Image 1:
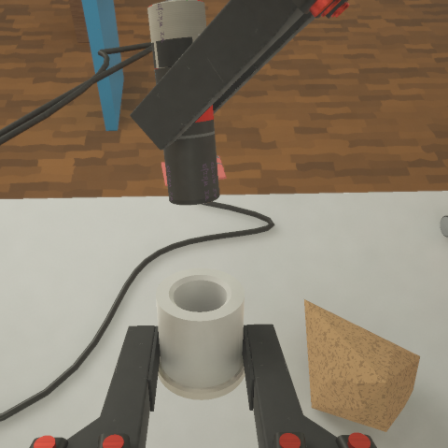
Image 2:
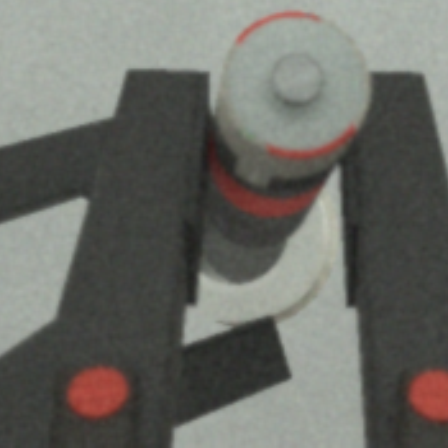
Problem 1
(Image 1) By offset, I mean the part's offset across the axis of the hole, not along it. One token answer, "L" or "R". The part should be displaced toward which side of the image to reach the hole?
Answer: R

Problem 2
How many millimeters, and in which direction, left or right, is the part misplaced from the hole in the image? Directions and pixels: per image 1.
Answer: 1.1 mm, left

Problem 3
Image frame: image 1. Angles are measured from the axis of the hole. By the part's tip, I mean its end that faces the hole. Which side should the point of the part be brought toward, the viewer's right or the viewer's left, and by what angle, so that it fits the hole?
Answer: The viewer's left, 4.1°

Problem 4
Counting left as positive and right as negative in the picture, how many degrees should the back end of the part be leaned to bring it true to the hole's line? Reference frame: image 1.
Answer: -4.1°

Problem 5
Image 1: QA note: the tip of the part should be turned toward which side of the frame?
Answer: Left

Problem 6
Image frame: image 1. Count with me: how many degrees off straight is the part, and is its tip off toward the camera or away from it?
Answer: 11.1 degrees, toward the camera.

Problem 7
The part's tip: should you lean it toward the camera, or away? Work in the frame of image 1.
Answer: away

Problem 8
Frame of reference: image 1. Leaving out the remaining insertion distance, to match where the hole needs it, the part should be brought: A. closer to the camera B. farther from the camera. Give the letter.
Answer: A

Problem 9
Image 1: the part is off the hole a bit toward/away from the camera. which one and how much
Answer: away, 6.4 mm
